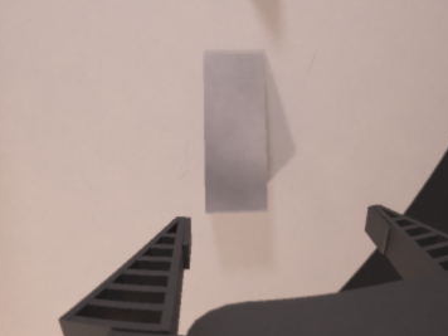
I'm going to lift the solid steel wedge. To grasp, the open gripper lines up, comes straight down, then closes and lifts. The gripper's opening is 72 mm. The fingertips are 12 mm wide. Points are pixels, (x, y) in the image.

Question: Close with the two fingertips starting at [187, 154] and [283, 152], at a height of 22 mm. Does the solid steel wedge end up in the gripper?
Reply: Yes.
